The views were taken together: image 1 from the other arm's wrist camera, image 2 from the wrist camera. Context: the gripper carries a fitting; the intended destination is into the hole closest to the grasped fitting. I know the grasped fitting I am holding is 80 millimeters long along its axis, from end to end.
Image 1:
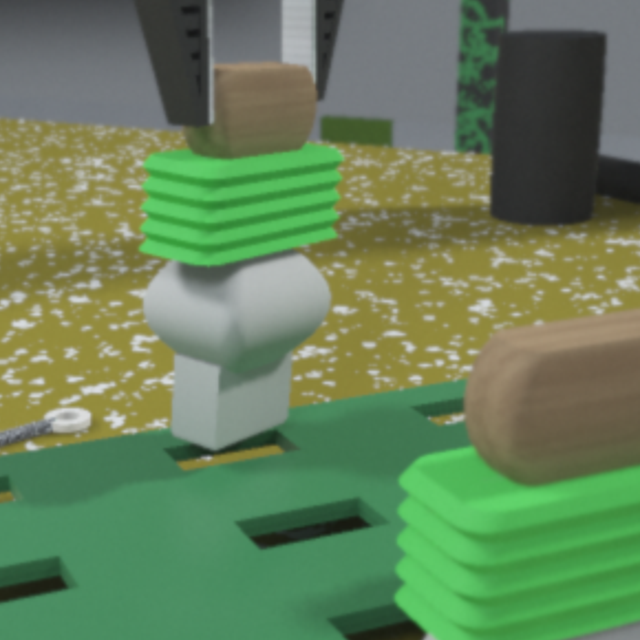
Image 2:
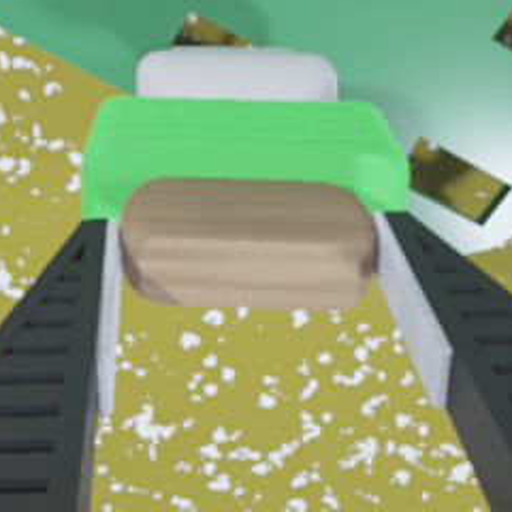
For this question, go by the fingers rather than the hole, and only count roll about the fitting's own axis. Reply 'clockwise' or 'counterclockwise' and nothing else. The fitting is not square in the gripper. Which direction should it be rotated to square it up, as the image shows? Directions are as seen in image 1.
counterclockwise

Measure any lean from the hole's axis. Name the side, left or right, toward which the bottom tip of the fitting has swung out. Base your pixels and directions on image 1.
left

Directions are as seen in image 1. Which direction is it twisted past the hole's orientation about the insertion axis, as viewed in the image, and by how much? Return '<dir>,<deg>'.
counterclockwise,29.6
